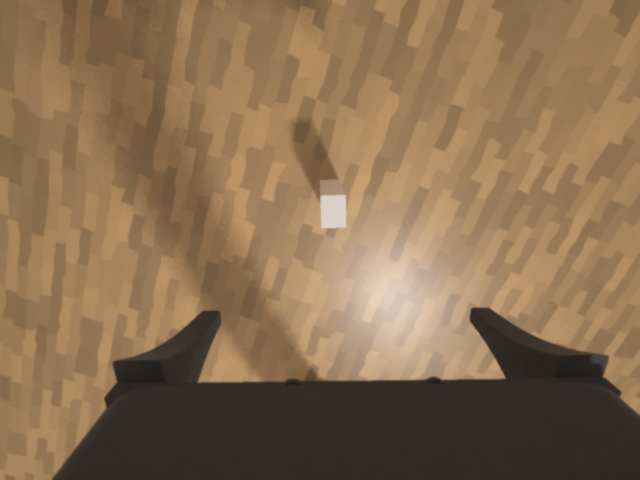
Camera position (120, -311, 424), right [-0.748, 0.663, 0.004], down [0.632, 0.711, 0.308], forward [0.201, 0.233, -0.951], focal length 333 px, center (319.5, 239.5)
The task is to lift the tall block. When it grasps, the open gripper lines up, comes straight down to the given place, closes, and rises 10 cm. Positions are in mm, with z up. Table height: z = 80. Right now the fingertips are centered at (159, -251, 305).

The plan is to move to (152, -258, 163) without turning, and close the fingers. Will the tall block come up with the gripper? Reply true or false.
true

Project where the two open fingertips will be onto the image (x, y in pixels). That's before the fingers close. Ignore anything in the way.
(270, 211) and (396, 210)
